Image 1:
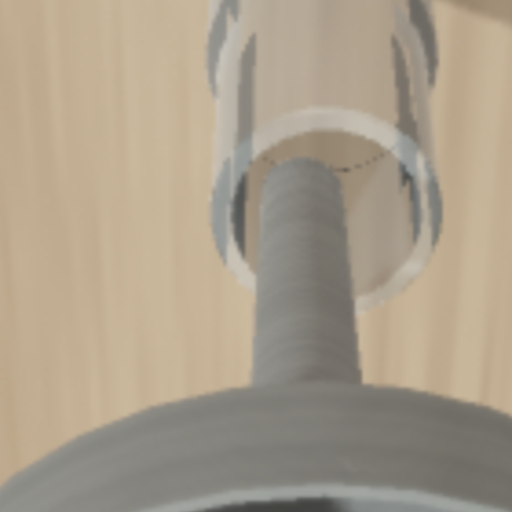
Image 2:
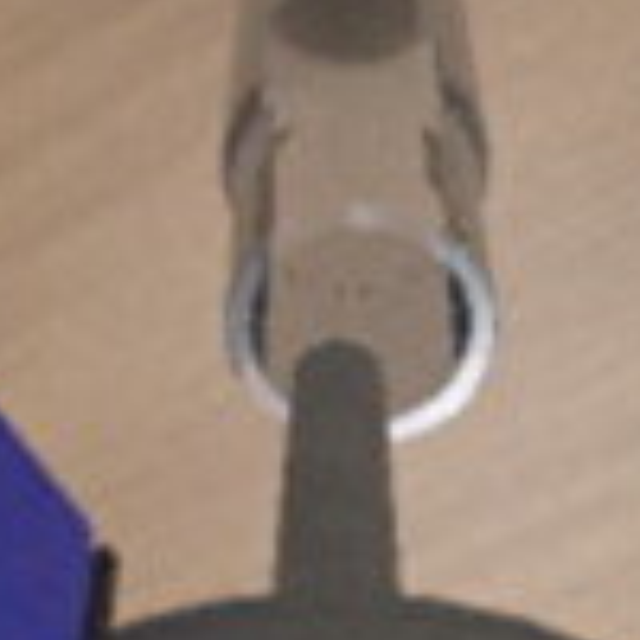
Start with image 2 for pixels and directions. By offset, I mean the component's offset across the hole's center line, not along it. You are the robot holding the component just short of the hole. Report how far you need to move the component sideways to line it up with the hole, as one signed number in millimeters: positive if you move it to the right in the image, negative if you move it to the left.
+2 mm
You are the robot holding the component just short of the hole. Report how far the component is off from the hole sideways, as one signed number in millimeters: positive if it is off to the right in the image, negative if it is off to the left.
-2 mm
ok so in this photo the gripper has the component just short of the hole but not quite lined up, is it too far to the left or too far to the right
too far to the left
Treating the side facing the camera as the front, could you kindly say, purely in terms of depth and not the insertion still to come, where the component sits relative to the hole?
Behind it
